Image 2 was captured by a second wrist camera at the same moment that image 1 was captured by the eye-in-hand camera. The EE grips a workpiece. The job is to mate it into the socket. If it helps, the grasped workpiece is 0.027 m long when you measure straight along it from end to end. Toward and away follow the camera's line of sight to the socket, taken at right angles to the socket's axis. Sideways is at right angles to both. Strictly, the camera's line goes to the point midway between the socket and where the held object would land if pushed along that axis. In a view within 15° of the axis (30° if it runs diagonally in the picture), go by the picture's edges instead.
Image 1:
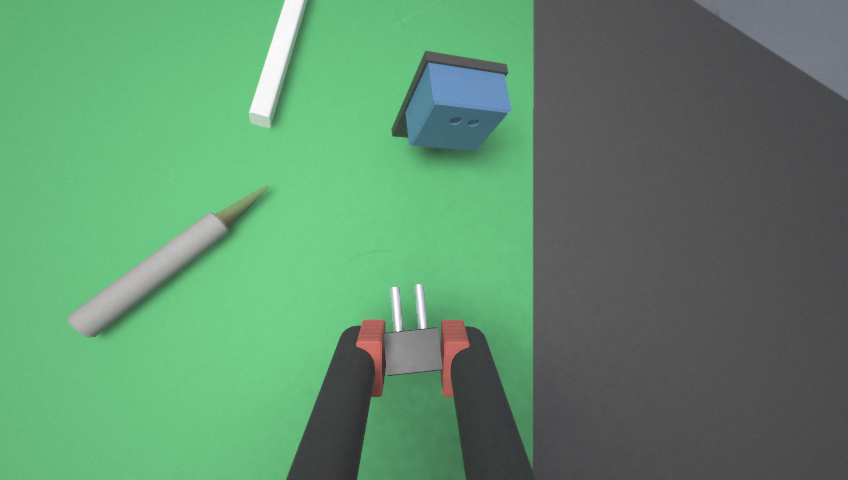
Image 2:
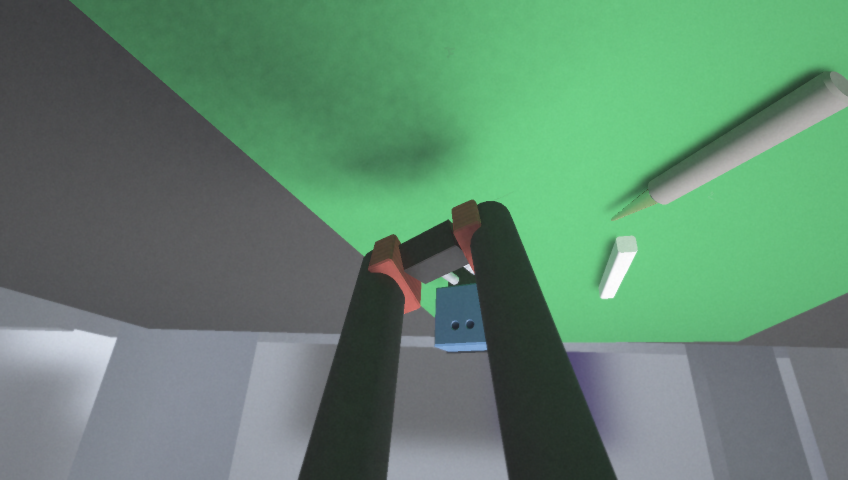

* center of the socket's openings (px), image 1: (464, 122)
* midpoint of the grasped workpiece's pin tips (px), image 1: (406, 286)
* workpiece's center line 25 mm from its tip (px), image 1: (414, 364)
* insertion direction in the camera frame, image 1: [-0.11, -0.95, 0.28]
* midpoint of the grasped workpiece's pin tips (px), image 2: (465, 275)
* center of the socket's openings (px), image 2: (462, 324)
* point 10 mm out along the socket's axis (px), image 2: (453, 320)
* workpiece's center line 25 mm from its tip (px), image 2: (429, 248)
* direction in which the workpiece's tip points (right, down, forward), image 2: [0.49, 0.37, 0.79]
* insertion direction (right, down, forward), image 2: [0.49, 0.37, 0.79]
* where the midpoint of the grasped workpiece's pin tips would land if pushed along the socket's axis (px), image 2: (522, 318)
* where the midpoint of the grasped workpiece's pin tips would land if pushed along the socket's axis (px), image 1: (390, 116)
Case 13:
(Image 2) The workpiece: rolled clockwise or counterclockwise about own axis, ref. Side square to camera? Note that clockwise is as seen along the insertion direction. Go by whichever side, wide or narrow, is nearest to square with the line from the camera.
clockwise
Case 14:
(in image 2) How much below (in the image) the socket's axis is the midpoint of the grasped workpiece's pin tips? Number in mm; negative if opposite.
-18
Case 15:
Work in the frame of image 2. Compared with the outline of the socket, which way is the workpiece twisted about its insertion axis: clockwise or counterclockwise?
It's twisted counterclockwise.
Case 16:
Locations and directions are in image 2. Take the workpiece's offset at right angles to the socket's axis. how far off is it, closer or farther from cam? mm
closer, 25 mm
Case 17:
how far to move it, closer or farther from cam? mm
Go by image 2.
farther, 25 mm
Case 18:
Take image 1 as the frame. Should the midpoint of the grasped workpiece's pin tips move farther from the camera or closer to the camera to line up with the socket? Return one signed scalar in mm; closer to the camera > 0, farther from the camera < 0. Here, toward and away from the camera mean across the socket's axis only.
-11
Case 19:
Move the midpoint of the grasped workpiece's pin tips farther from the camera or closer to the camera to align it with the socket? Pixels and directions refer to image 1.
farther
